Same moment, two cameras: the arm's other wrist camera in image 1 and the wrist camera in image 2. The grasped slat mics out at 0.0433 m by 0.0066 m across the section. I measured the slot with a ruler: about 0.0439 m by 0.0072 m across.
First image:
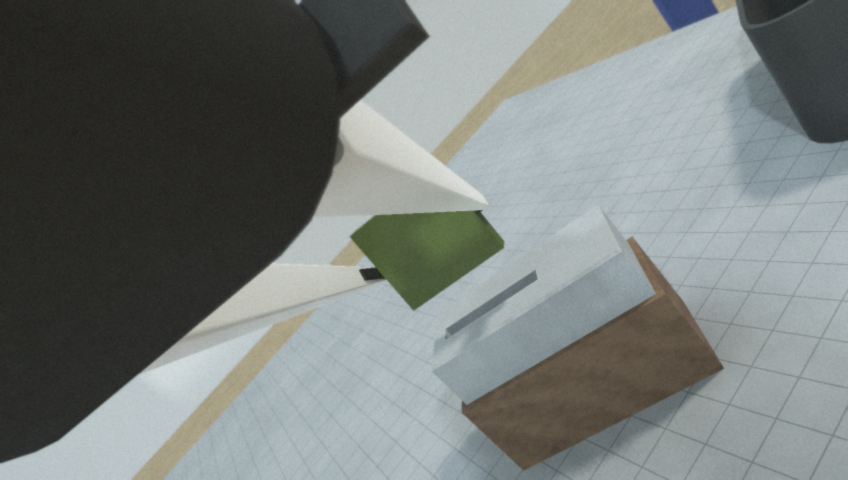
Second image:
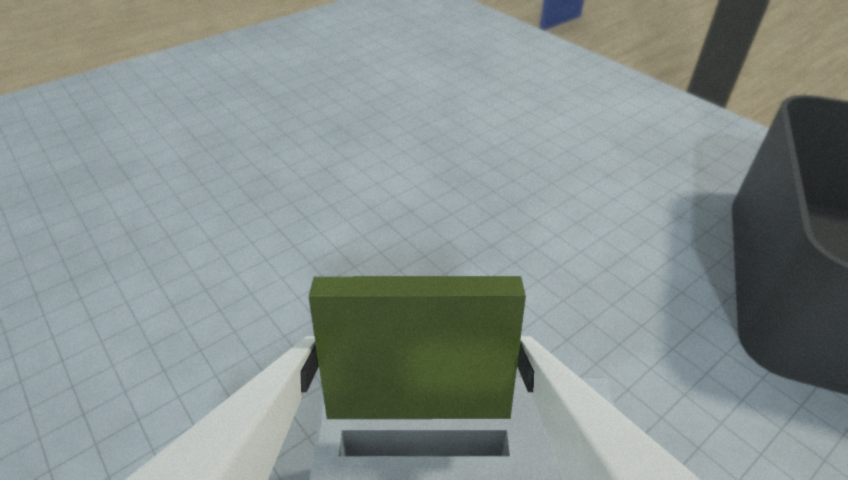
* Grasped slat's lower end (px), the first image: x=458, y=277
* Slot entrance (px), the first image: x=489, y=305
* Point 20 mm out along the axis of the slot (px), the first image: x=455, y=270
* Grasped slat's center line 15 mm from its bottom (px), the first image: x=432, y=247
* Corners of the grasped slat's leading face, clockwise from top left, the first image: x=417, y=303, x=505, y=241, x=504, y=248, x=413, y=311
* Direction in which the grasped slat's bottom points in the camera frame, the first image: [0.64, 0.76, 0.15]
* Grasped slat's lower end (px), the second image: x=418, y=408
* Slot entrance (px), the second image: x=424, y=442
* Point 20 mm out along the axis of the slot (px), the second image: x=424, y=402
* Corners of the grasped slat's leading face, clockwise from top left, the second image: x=330, y=398, x=507, y=397, x=510, y=419, x=326, y=419
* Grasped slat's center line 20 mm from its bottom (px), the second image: x=418, y=348
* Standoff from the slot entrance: 16.9 mm
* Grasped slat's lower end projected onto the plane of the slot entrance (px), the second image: x=419, y=442
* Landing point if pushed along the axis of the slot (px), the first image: x=486, y=306
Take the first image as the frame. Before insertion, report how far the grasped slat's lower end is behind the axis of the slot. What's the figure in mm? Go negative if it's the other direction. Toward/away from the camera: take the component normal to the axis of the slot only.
0.7
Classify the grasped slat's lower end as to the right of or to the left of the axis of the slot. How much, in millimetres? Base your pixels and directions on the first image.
1.2 mm left
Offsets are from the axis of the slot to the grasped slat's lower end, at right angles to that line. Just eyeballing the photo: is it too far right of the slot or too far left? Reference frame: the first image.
It's too far left.
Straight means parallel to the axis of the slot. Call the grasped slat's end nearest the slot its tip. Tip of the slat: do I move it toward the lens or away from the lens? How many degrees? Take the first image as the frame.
Away from the lens, 9°
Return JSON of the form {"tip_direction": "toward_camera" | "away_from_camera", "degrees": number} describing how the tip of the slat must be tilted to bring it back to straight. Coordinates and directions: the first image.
{"tip_direction": "away_from_camera", "degrees": 9}
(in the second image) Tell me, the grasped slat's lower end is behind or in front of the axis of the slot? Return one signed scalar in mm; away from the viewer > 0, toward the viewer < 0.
0.2
